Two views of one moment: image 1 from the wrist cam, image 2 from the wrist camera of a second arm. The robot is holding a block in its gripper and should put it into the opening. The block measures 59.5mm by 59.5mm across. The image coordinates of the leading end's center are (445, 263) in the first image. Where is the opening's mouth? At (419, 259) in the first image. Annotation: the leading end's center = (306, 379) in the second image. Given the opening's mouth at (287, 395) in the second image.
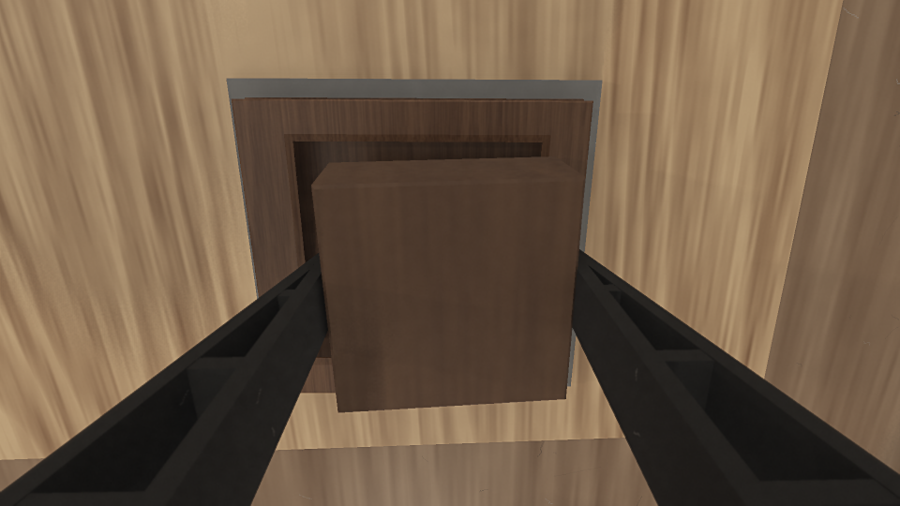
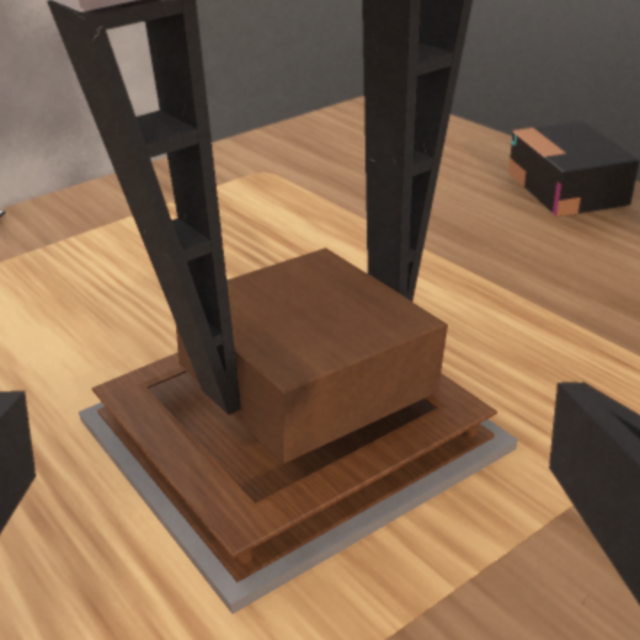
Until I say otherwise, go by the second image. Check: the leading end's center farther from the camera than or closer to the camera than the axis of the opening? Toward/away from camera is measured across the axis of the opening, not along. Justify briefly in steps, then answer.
The second image: leading end at (306, 379), opening at (287, 395)
The first image: leading end at (445, 263), opening at (419, 259)
Let g be the gap along the axis, d the offset away from the second image's camera, and s the offset to the right in the second image
s ≈ 6.3 mm
In the second image it looks 4.7 mm out along the axis: 0.79 g + 0.61 d - 0.01 s = 4.7
In the first image it looks 0.0 mm out along the axis: 0.35 g - 0.86 d + 0.38 s = 0.0
Solving: g = 3.0 mm, d = 4.0 mm
Answer: farther
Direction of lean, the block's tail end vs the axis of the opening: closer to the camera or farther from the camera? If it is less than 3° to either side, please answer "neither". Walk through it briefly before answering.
If it were straight, the block would be seen about 53° from end-on
It's seen about 54° from end-on
Its tail end leans 54 - 53 = 1° farther from the camera, so its leading end points closer to the camera
Answer: neither
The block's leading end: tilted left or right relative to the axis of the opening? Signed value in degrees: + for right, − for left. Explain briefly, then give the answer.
Leading end at (306, 379)
20 mm back along its center line: (307, 326)
If it were straight, that would be at (302, 327)
The difference has a component of 4.7 px right
At about 3.26 px/mm, that's 4.7 / 3.26 = 1.4 mm
Its tail end leans asin(1.4 / 20) = 4° that way, so its leading end points left
Answer: -4
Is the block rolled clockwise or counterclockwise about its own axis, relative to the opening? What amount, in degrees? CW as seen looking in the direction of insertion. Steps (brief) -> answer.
Across its leading end, its midline runs from (229, 410) to (375, 350)
Matched to the opening, that would run from (228, 410) to (376, 351)
So it's rolled about 1° counterclockwise
Answer: counterclockwise, 1°
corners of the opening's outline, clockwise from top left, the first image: (292, 141), (542, 142), (528, 359), (314, 359)
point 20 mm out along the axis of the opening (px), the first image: (415, 287)
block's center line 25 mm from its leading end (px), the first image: (452, 302)
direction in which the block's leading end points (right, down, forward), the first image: [-0.07, -0.36, 0.93]
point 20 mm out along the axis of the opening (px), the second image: (283, 343)
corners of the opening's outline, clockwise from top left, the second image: (145, 385), (311, 314), (438, 405), (254, 501)
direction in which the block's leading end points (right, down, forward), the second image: [-0.01, 0.80, 0.60]
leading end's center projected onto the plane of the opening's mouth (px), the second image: (306, 386)
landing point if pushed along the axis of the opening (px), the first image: (445, 259)
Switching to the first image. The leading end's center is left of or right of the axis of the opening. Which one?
right
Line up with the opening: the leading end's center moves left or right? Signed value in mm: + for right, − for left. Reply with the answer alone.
-7.5
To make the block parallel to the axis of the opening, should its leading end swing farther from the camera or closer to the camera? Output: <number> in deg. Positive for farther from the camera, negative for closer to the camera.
+1
